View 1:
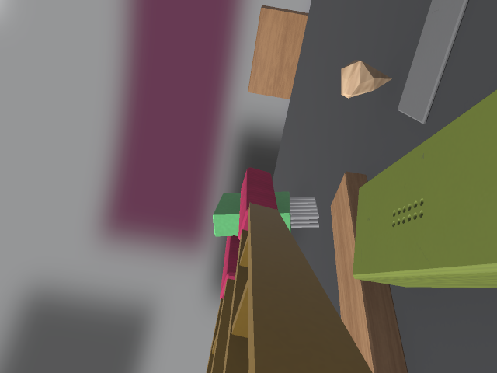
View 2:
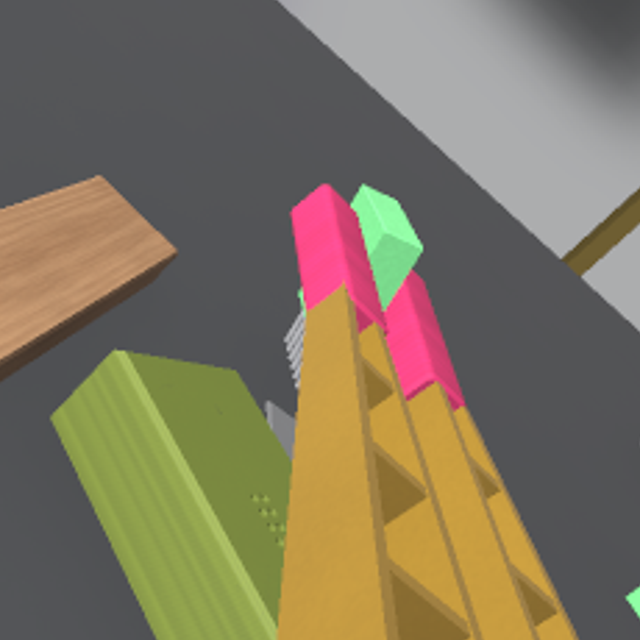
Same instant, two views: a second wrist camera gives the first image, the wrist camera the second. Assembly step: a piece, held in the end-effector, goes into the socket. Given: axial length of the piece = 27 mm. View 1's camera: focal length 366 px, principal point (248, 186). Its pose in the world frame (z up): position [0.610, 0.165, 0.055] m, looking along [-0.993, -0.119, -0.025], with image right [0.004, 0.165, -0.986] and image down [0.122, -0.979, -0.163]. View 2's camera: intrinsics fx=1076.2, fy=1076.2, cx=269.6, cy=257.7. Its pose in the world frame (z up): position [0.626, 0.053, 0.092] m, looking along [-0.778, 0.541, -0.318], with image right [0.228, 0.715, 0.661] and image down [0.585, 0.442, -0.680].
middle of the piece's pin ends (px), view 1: (316, 211)
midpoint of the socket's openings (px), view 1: (406, 213)
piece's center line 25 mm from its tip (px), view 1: (225, 213)
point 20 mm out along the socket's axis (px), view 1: (319, 199)
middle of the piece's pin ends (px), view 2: (299, 366)
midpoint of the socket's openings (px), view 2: (280, 534)
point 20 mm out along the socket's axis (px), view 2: (377, 447)
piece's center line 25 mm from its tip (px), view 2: (384, 226)
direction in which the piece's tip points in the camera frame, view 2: [-0.47, 0.82, 0.34]
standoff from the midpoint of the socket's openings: 16.2 mm
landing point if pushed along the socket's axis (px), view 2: (228, 435)
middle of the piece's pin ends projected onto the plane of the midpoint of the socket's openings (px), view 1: (375, 220)
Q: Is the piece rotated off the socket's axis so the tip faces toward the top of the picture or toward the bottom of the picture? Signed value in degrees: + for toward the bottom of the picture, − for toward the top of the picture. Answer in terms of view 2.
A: 13
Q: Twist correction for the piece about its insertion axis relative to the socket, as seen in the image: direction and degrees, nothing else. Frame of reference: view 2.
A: counterclockwise 34°
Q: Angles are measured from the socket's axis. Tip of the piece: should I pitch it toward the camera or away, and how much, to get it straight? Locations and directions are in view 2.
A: Toward, 4°
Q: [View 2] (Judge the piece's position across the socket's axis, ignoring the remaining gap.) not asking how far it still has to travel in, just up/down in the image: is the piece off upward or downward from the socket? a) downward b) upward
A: b
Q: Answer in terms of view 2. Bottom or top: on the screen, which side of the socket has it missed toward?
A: top
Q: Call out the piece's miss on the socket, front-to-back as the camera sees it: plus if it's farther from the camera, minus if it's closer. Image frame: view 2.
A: +8.8 mm
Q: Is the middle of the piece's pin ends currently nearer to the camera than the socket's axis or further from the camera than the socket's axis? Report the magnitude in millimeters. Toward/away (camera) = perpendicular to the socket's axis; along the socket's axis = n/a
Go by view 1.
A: further, 17.8 mm
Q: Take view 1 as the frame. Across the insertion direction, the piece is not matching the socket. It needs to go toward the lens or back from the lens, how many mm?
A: Toward the lens, 17.8 mm.
